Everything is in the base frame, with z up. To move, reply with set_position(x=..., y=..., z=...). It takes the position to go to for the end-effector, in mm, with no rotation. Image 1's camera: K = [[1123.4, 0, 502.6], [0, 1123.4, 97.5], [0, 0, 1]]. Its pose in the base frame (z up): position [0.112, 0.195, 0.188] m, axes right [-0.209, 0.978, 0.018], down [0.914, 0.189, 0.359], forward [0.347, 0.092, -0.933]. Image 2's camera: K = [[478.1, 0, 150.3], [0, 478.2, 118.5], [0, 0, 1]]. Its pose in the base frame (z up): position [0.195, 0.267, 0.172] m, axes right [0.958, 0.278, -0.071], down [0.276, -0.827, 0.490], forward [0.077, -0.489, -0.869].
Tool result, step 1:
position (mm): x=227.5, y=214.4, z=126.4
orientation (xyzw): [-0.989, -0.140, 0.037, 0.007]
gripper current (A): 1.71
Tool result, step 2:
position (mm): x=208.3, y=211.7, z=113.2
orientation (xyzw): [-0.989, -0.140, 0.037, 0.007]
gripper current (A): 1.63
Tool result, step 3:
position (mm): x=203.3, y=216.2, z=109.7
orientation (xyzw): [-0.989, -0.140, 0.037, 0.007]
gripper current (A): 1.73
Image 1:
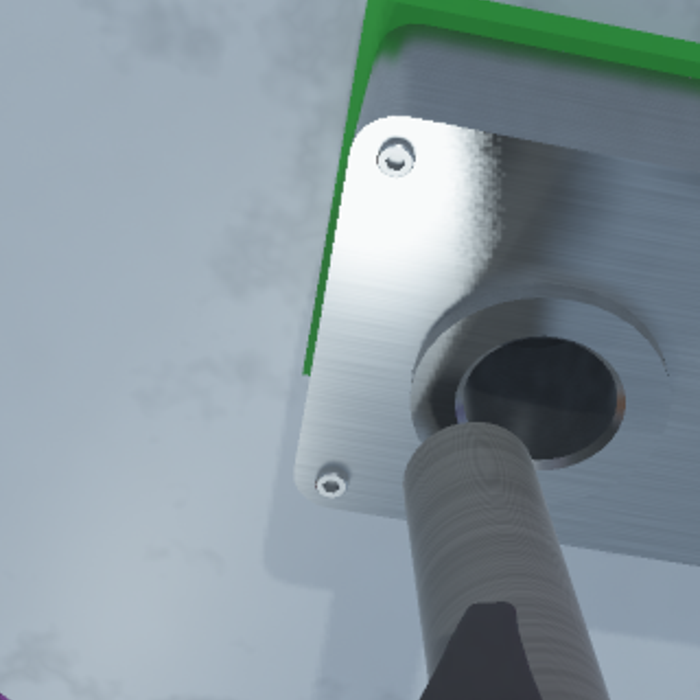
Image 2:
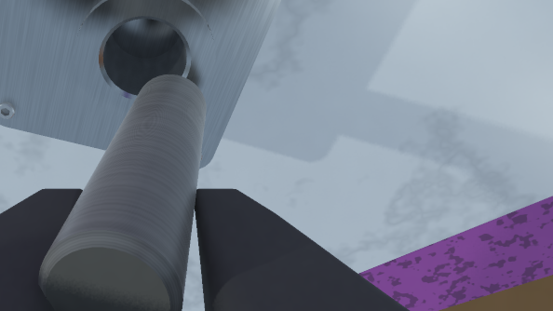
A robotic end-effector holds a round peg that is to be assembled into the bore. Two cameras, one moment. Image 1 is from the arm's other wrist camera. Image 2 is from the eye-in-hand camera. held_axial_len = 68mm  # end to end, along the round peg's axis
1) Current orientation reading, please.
[-0.989, -0.140, 0.037, 0.007]
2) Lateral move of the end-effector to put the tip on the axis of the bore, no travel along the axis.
set_position(x=194.4, y=224.0, z=110.4)
